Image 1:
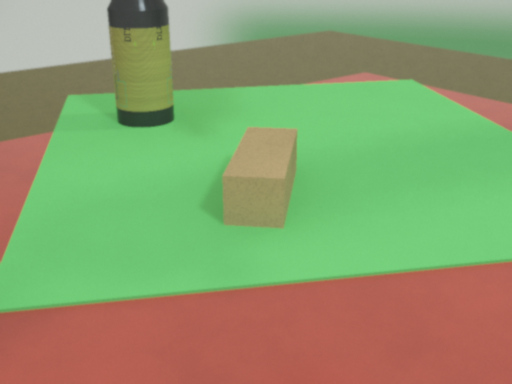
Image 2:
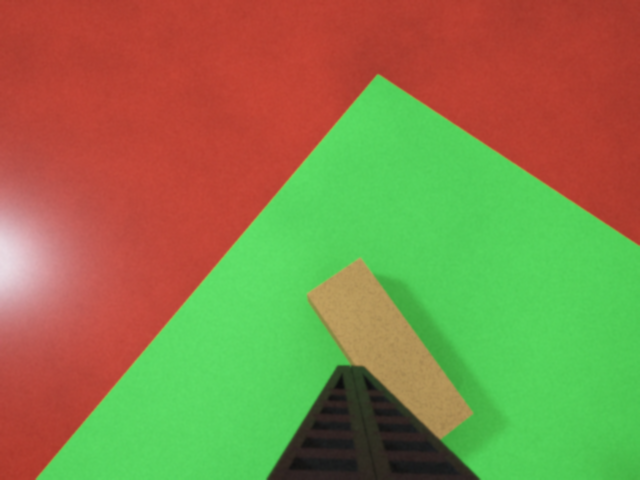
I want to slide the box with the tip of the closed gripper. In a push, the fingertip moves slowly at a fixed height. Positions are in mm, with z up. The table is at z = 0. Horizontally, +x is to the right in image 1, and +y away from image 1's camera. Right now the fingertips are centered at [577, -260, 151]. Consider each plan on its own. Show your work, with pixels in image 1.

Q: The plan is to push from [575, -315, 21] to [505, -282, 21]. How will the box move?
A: Center of mass: [263, 172]
Path: [315, 206] to [196, 184]
Looking along the push, its line passes 47 mm left of the center of mass.
Pushing on the left turns it clockwise.
Answer: It slides, and turns clockwise by about 45° (seen from above).

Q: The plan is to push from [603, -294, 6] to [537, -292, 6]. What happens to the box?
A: Center of mass: [263, 172]
Path: [359, 214] to [247, 213]
Looking along the push, its line passes 43 mm left of the center of mass.
Pushing on the left turns it clockwise.
Answer: It slides, and turns clockwise by about 25° (seen from above).

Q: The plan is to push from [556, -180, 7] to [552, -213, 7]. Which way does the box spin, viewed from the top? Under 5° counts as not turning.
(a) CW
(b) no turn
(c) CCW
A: Center of mass: [263, 172]
Path: [275, 150] to [270, 165]
The line of the push goes through the center of mass.
That leaves almost no lever to turn it.
Answer: b

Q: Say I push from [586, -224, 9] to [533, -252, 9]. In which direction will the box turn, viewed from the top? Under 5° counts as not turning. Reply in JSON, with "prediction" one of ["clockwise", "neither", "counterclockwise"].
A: Center of mass: [263, 172]
Path: [319, 168] to [243, 183]
Looking along the push, its line passes 4 mm right of the center of mass.
The fingertip meets that side 36° from head-on, so it slides along it, and the force ends up right of the center of mass.
That turns it counterclockwise.
Answer: {"prediction": "counterclockwise"}
